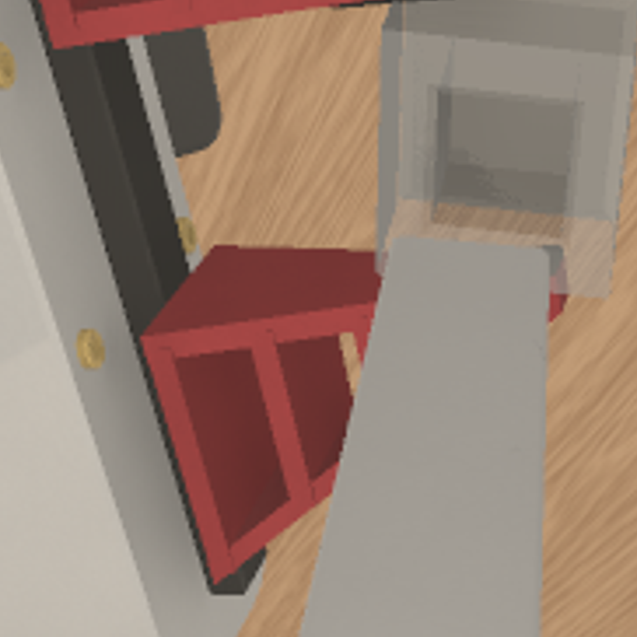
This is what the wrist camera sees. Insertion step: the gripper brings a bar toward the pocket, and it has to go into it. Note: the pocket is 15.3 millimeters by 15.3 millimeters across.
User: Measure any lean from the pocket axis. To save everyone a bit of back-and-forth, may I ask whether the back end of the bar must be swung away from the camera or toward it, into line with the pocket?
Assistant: Away

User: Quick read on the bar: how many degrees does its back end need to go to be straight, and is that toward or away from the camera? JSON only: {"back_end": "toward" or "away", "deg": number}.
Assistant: {"back_end": "away", "deg": 5}

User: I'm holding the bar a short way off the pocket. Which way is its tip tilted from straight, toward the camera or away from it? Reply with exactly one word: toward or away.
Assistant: away

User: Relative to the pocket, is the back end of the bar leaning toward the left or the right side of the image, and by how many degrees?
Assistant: Toward the right side, 2 degrees

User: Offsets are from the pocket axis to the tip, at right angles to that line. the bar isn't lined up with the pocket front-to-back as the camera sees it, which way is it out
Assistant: forward, toward the camera
